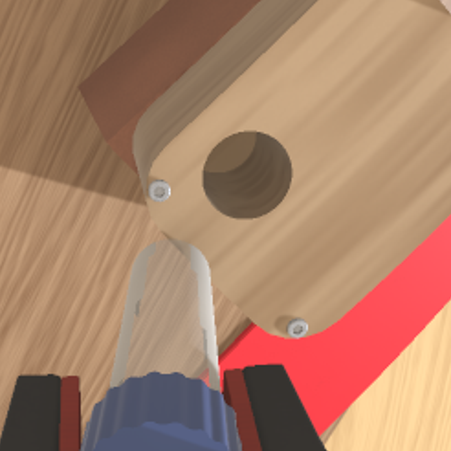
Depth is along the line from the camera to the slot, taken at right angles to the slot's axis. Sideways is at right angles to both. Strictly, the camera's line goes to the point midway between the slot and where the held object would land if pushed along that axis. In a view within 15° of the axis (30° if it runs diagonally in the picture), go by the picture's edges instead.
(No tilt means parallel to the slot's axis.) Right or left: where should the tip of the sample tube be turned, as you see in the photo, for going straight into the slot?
left
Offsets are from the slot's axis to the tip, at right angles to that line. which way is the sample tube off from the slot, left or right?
left
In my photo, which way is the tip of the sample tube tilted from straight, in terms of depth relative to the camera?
Away from the camera
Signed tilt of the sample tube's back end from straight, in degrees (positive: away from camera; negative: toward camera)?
-5.9°
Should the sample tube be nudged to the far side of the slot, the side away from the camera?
No
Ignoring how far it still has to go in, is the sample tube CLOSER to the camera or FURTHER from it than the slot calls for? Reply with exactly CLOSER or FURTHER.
FURTHER
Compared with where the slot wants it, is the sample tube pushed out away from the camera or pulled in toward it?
Pushed out
